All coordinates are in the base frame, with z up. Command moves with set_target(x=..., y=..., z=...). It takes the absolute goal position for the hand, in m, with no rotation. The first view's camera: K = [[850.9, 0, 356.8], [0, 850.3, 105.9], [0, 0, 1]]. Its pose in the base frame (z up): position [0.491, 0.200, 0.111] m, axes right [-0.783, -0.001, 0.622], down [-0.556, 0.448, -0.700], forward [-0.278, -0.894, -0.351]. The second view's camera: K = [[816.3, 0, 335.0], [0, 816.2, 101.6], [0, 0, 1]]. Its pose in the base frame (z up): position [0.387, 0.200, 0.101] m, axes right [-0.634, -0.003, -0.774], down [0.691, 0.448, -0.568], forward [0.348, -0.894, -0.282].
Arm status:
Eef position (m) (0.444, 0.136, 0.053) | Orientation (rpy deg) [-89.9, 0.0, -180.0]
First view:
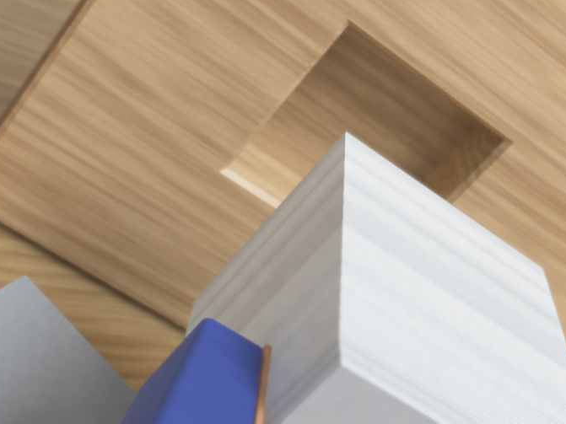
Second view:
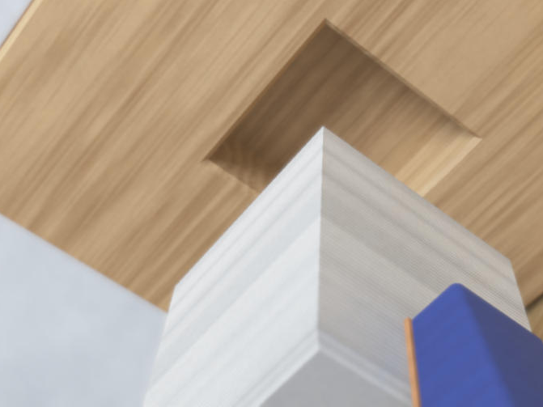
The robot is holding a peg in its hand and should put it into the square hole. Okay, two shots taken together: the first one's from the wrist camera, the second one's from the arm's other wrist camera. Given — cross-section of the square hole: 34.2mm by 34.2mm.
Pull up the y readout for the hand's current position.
0.136 m
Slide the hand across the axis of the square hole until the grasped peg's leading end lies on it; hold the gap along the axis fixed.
set_target(x=0.444, y=0.136, z=0.053)
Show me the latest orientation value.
[-89.9, 0.0, -180.0]
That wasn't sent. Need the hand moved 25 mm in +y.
set_target(x=0.444, y=0.161, z=0.053)
